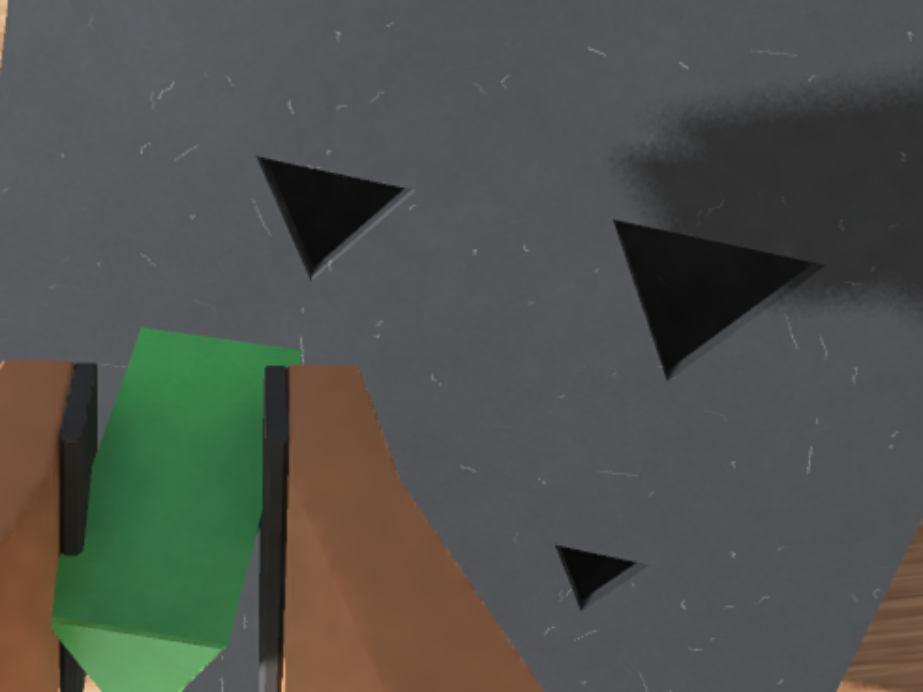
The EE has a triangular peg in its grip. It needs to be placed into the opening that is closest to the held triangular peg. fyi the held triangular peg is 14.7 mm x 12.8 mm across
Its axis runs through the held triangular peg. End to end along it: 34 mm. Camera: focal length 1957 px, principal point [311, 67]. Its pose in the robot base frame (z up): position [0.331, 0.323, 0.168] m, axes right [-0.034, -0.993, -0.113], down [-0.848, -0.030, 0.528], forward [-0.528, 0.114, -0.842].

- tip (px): [221, 371]
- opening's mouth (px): [327, 209]
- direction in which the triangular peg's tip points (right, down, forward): [0.17, -0.56, 0.81]
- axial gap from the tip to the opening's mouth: 33.9 mm
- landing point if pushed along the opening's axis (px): [270, 160]
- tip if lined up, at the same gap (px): [288, 426]
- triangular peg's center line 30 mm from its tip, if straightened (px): [163, 624]
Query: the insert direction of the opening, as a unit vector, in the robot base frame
[0.00, 0.00, -1.00]
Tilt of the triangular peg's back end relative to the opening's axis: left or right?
left
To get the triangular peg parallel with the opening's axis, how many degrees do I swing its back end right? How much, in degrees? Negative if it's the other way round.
3
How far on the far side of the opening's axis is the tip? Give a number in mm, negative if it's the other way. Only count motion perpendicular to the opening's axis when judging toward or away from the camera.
-4.9
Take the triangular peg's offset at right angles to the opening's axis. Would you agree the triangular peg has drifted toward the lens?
Yes
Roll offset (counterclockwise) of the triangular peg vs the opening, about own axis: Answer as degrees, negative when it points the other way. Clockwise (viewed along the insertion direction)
8
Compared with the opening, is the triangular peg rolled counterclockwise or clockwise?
counterclockwise
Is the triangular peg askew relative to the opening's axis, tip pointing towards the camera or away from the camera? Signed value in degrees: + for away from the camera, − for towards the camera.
-3
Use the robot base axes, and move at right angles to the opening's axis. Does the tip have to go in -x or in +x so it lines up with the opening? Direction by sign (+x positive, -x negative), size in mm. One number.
-6.2
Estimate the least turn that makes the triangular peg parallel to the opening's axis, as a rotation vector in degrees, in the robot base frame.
[3, 2, 0]
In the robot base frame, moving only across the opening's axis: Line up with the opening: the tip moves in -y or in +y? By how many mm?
-y, 5.9 mm
